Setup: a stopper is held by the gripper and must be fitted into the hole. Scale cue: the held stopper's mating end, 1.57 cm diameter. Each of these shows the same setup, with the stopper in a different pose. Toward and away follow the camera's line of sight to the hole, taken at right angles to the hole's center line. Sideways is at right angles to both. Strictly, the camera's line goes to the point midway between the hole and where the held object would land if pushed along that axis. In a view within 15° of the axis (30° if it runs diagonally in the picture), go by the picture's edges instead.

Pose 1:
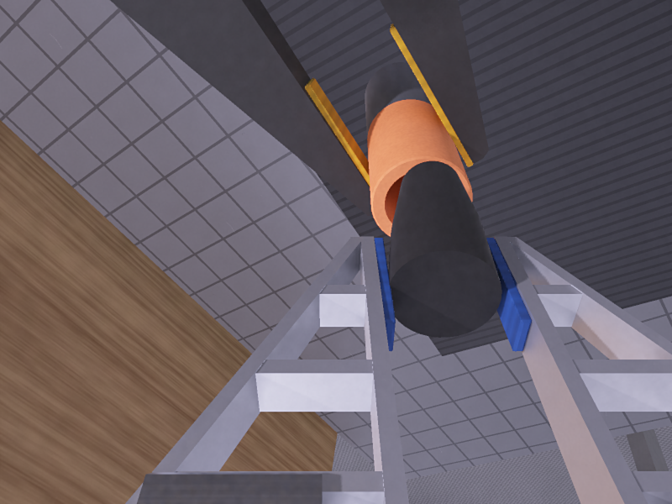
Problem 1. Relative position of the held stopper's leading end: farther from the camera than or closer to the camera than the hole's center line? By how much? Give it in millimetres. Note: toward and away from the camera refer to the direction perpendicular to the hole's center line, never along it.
Closer, 7 mm
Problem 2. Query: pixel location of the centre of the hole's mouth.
[421, 203]

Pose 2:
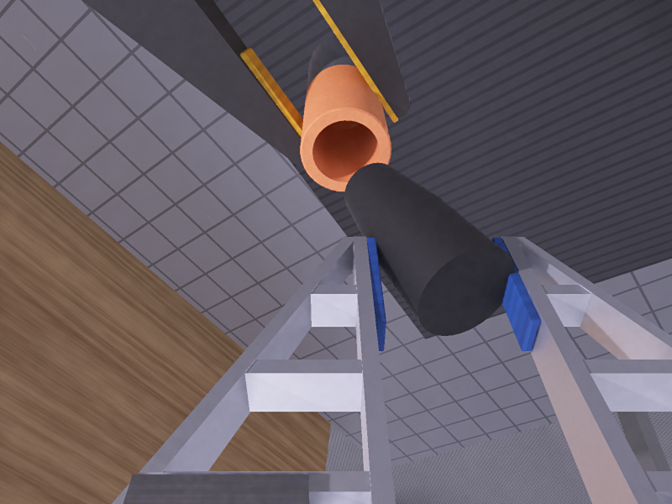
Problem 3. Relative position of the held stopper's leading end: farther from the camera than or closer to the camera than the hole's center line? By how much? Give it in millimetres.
Closer, 3 mm
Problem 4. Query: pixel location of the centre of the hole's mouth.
[345, 152]

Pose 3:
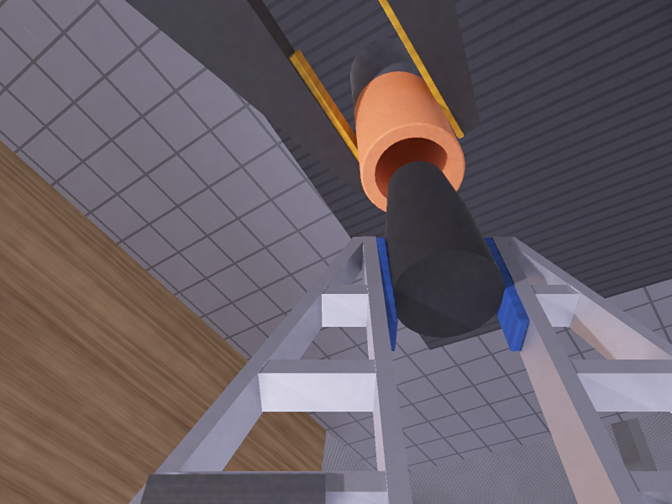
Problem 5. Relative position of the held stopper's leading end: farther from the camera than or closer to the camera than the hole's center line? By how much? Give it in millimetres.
0 mm
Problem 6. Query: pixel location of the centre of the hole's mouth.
[412, 173]

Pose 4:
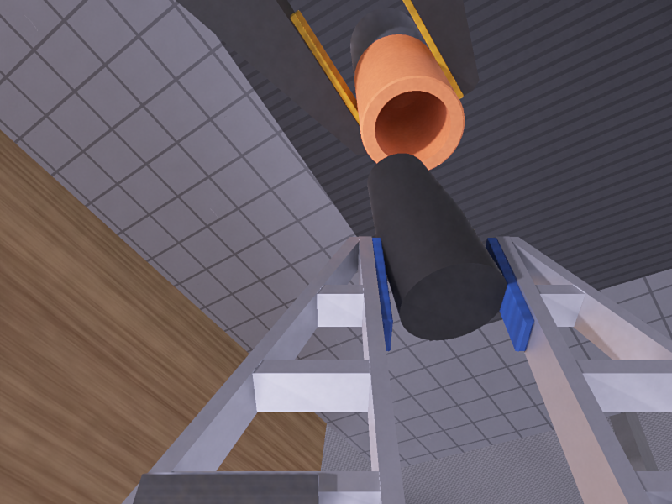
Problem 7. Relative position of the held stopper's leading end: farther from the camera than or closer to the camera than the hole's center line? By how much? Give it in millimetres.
Farther, 4 mm
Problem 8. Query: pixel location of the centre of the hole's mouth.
[412, 128]

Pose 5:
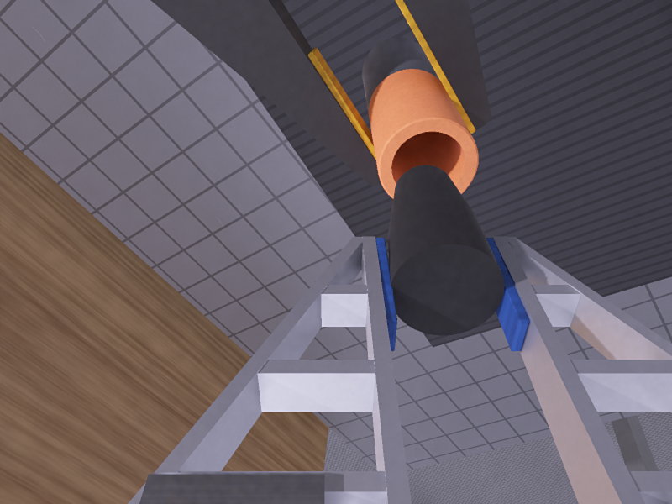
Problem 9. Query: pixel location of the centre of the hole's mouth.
[428, 166]

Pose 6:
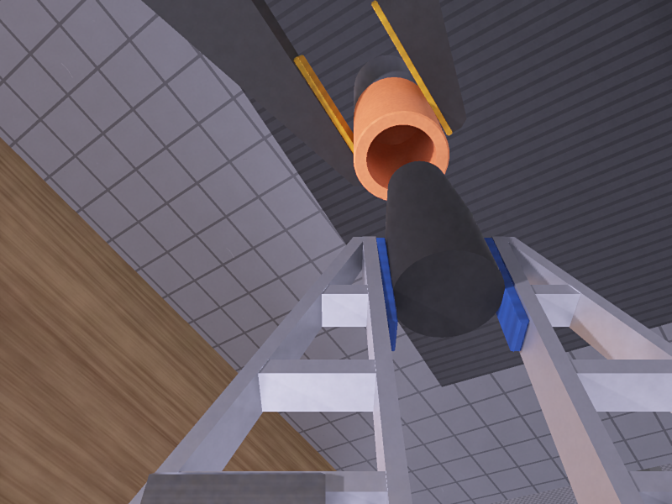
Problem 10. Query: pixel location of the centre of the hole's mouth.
[401, 159]

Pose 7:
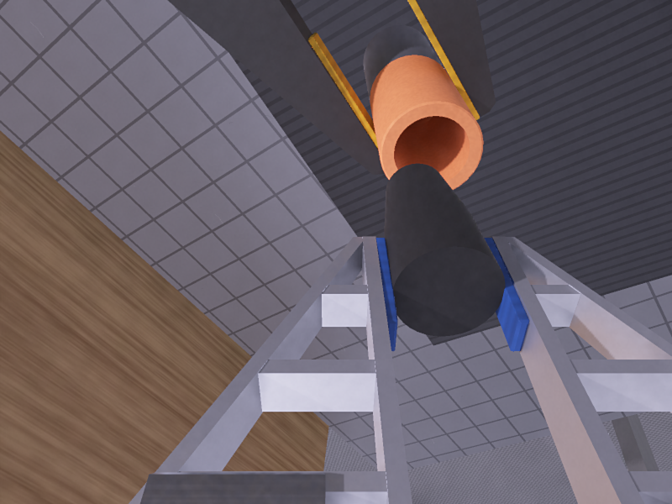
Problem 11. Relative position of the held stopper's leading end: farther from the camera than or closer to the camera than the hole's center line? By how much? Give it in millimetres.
Farther, 2 mm
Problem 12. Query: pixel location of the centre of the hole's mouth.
[431, 152]

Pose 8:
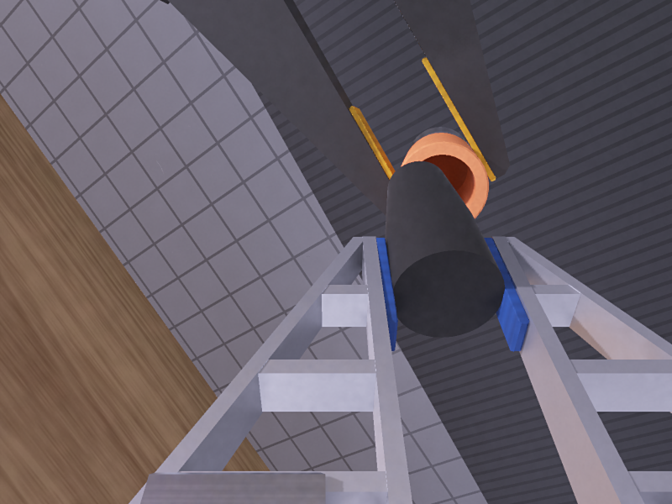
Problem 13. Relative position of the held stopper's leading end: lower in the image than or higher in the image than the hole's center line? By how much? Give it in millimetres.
Higher, 3 mm
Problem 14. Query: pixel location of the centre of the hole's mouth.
[441, 188]
